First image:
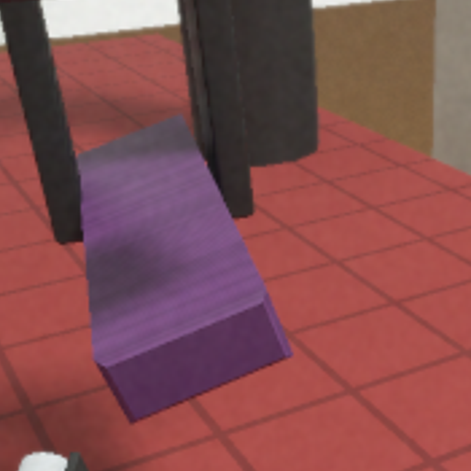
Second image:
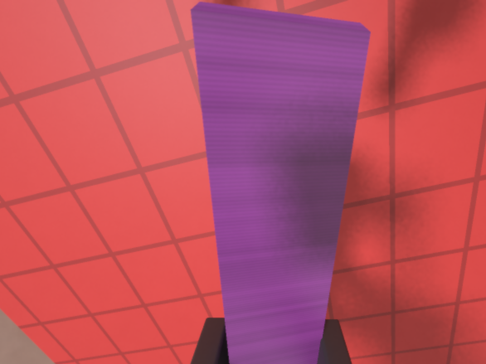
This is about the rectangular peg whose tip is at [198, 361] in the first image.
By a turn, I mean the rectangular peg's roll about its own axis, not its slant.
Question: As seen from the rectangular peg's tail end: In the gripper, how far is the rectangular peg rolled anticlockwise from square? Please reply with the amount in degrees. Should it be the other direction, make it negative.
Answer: -14.3
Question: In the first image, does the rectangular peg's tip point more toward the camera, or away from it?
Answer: toward
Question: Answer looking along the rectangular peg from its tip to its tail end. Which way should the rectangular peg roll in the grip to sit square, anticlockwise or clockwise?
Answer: clockwise
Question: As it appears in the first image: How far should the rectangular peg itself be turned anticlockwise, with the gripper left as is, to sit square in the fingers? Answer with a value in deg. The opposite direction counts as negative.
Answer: -14.3
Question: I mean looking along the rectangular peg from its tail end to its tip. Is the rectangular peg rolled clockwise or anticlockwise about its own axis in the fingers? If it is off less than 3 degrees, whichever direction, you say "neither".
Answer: clockwise
